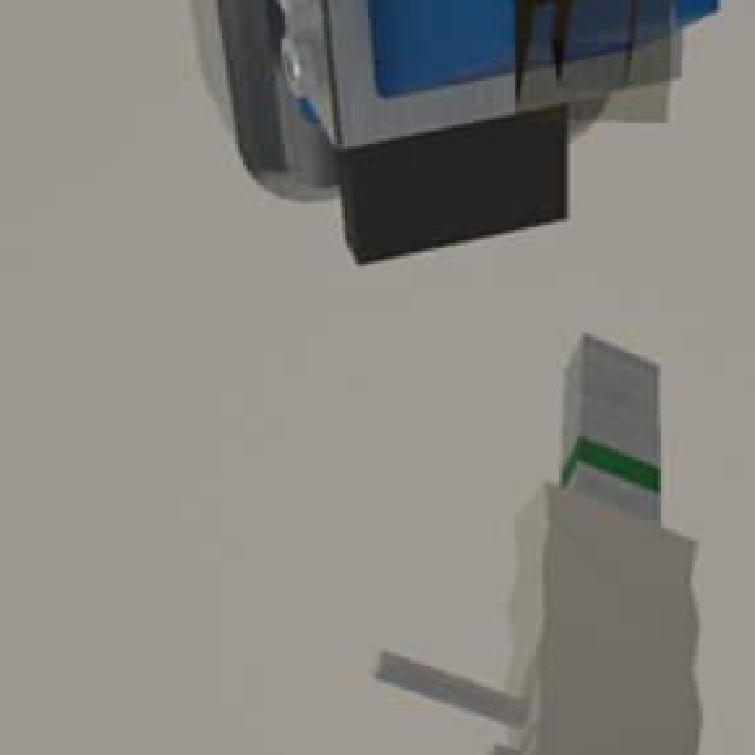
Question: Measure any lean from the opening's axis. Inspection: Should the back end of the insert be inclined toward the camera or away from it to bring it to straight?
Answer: The back end should be inclined 4° toward the camera.

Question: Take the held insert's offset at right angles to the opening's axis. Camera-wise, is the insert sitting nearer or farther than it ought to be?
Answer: farther

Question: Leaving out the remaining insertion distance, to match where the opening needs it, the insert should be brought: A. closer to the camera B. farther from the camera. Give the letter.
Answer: A

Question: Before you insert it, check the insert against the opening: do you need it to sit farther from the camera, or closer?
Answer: Closer

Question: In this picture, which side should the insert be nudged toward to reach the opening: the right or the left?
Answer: It should be nudged toward the left.

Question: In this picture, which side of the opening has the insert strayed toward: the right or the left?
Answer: It has strayed toward the right.

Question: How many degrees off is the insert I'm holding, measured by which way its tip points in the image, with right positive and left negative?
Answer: -3°

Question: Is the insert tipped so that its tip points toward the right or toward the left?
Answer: Its tip points toward the left.

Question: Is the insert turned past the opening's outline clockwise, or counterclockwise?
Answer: clockwise

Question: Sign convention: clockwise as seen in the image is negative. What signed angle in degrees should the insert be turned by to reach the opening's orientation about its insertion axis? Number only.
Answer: 29

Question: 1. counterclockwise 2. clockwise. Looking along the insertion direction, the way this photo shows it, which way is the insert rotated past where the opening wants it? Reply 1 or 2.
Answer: 2
